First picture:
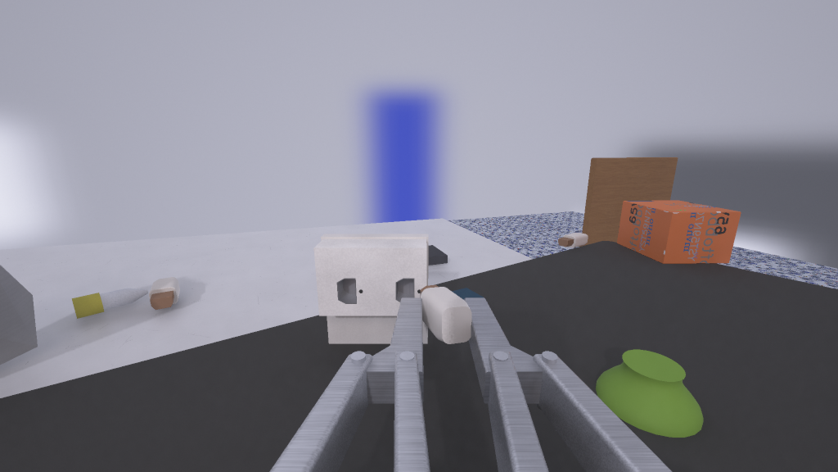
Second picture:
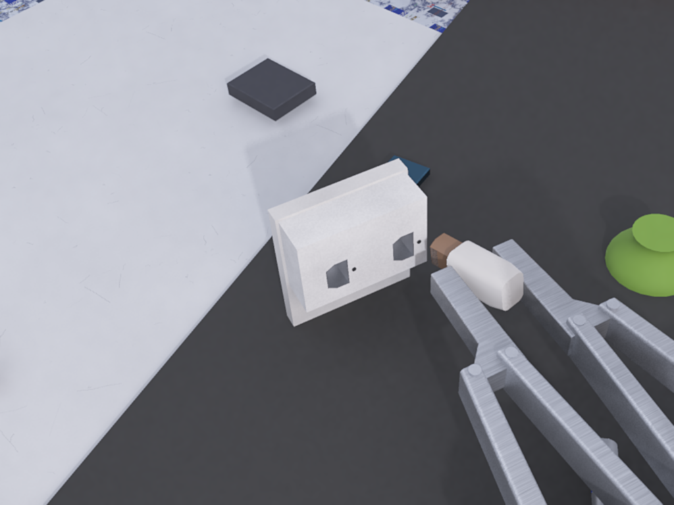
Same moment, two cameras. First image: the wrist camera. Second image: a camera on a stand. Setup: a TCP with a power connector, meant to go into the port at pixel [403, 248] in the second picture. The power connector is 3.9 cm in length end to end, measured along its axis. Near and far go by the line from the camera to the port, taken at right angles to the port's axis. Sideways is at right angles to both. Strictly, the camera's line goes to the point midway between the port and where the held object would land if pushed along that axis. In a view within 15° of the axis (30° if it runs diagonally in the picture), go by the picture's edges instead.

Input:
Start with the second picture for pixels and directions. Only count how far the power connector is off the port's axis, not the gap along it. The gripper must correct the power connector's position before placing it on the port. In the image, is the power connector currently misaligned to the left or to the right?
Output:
To the right
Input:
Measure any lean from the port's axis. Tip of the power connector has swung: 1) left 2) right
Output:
1
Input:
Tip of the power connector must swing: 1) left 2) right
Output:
2
